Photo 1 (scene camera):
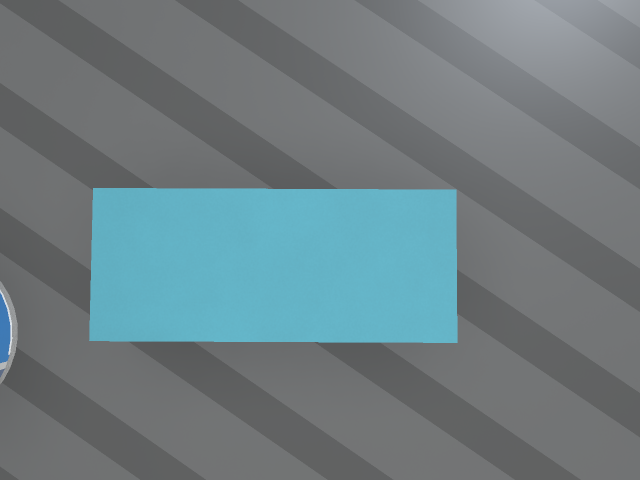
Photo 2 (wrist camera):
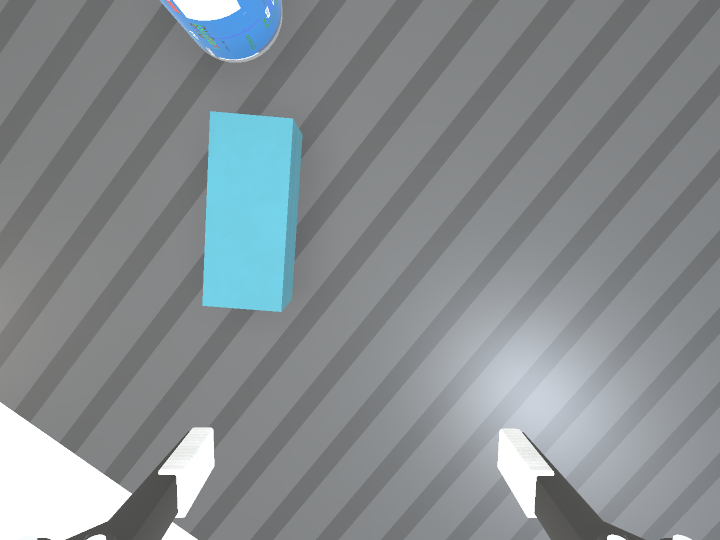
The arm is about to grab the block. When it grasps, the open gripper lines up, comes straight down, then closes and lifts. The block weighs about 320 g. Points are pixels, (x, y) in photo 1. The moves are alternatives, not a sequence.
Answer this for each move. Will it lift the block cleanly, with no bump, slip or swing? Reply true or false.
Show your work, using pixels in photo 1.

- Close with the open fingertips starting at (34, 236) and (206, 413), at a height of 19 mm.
Way in: clear.
The fingers overlap it by 30 mm from their tips.
They meet a corner or a slope.
That's too steep for friction to hold.
Answer: false

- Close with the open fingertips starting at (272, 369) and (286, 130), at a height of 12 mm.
Way in: clear.
The fingers overlap it by 37 mm from their tips.
Width at the pads: 55 mm
Once gripped, the pads press on it head-on.
Weight: about 320 g
Center of mass: (278, 265), 2 mm horizontally from the middle of where it's gripped
The pads can hold that.
Answer: true
